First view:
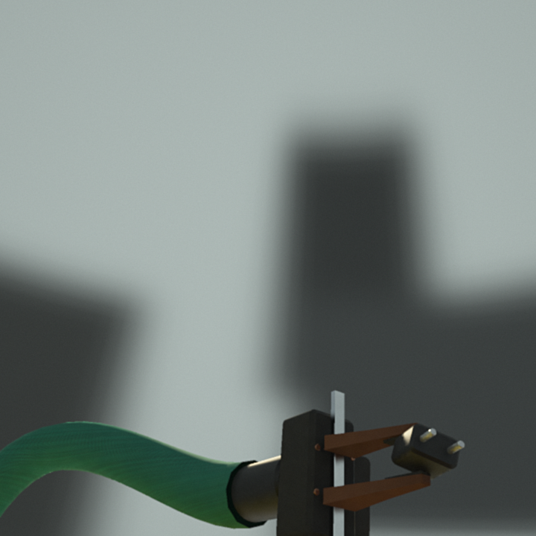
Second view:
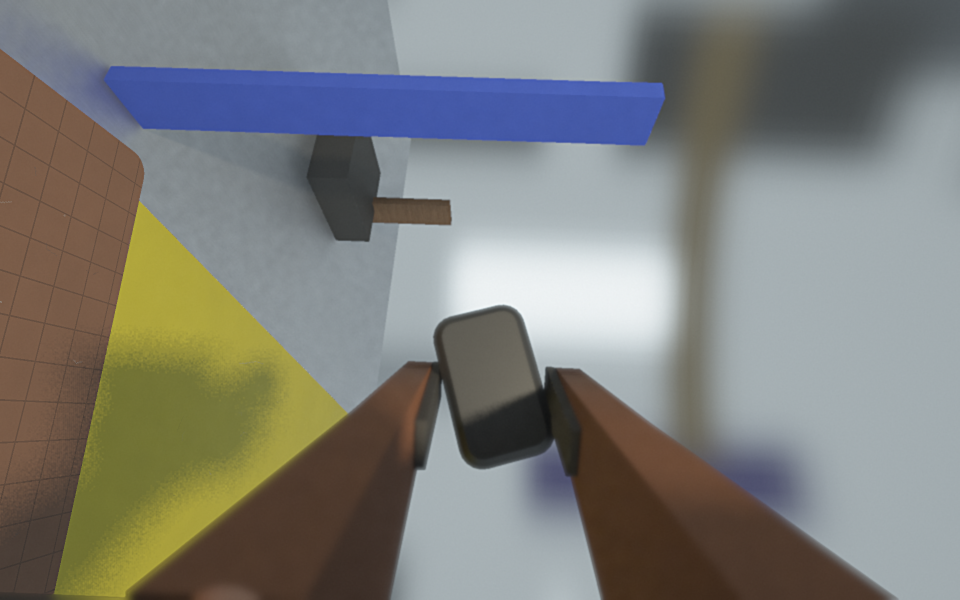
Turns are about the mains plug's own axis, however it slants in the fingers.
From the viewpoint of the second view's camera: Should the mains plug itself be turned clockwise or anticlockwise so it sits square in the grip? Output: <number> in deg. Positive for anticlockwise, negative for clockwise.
-17

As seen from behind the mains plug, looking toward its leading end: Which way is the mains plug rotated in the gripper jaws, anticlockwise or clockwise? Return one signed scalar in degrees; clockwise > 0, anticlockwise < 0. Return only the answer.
-17

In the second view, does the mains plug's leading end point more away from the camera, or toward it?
away

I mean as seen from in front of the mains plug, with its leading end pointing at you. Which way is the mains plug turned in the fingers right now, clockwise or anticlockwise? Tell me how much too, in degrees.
17° clockwise

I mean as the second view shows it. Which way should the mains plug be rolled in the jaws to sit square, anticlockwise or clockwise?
clockwise
